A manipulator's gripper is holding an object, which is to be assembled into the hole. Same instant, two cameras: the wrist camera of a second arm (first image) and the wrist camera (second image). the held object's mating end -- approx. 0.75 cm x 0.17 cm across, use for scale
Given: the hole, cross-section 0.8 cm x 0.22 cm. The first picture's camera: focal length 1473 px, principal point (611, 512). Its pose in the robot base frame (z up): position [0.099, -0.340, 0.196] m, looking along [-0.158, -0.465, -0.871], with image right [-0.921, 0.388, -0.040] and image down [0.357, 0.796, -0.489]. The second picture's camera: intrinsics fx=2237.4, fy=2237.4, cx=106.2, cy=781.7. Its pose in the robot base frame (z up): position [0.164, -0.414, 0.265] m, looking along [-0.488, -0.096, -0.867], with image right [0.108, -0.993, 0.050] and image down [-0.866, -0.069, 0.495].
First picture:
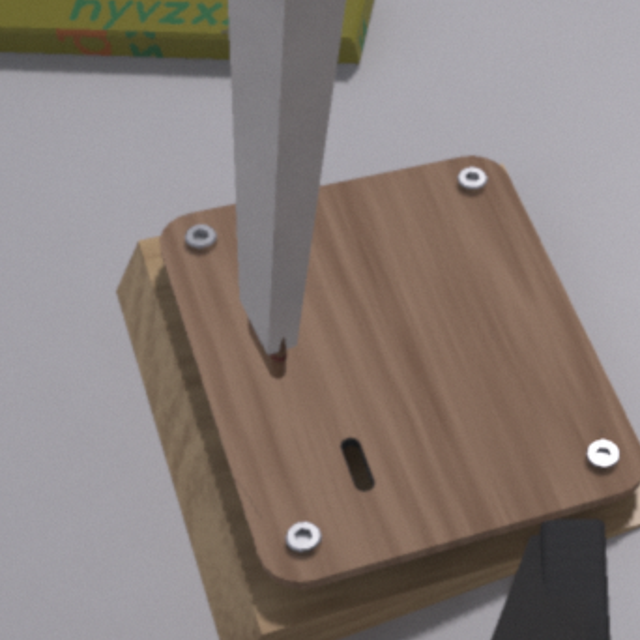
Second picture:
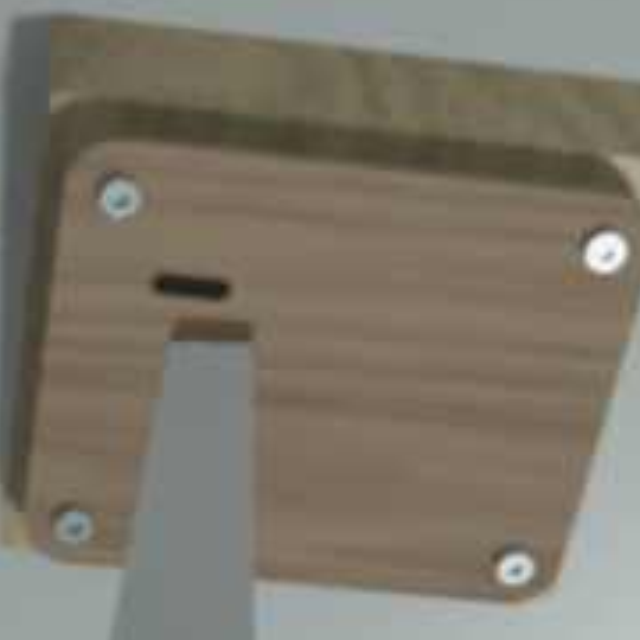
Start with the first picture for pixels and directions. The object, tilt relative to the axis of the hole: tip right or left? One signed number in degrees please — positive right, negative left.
-6
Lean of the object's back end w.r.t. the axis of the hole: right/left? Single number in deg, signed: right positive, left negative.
6
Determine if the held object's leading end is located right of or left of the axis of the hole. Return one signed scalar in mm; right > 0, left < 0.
-9
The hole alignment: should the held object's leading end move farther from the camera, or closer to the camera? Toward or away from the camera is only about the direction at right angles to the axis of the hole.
Farther
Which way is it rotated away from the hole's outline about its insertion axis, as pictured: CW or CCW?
CCW
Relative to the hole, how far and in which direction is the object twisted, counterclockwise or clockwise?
It's twisted 8° counterclockwise.
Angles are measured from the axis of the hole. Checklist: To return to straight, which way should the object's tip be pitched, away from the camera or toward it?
The tip should be pitched 5° toward the camera.
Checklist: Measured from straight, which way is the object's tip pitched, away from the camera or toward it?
The tip is pitched 5° away from the camera.
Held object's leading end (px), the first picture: (266, 352)
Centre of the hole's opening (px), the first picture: (357, 464)
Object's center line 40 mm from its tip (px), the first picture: (279, 79)
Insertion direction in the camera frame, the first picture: [-0.10, 0.54, 0.84]
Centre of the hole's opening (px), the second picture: (191, 287)
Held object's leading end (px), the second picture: (214, 326)
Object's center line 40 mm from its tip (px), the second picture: (188, 599)
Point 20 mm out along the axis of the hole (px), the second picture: (203, 381)
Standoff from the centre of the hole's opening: 26 mm
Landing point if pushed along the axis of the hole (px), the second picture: (196, 203)
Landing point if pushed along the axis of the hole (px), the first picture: (287, 489)
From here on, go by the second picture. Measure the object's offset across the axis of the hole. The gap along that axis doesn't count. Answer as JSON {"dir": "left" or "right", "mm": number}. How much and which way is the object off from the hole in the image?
{"dir": "right", "mm": 2}
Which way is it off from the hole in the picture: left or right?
Right
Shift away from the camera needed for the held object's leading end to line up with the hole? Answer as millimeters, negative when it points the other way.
9
